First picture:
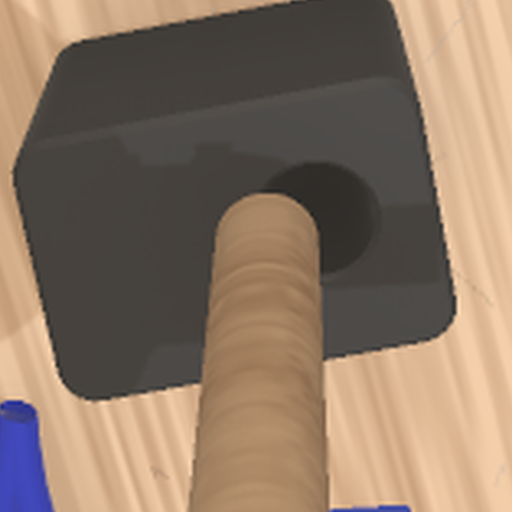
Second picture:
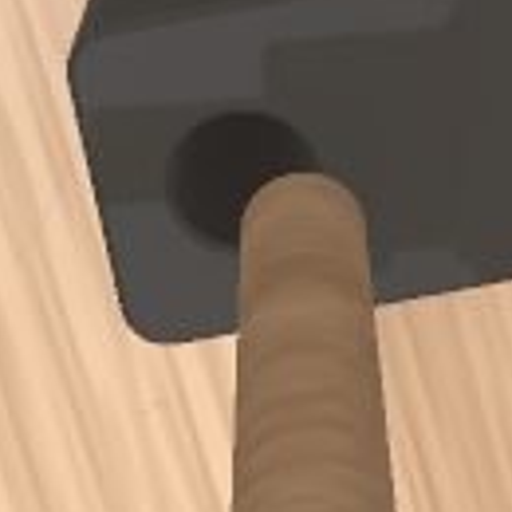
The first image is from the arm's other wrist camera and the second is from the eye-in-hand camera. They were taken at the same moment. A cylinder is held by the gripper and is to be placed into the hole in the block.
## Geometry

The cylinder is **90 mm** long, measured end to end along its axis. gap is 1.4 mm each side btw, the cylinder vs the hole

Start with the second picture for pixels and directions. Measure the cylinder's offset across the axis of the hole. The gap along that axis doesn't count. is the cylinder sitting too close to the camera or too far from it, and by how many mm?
too far from the camera, 1.3 mm
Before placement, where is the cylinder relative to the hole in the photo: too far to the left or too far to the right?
It's too far to the right.
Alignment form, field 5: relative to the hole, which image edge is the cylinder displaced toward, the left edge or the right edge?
Right edge
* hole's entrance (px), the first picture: (316, 222)
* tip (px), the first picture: (267, 241)
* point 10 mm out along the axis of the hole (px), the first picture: (319, 254)
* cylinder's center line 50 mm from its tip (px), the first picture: (260, 456)
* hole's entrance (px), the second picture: (242, 182)
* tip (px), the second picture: (303, 231)
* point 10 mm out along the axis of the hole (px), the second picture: (240, 219)
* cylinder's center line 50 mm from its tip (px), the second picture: (312, 489)
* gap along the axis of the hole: 0.97 cm
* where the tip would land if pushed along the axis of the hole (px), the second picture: (303, 194)
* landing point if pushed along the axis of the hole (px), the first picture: (266, 211)
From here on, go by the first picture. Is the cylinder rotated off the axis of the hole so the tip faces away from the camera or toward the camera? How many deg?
0°
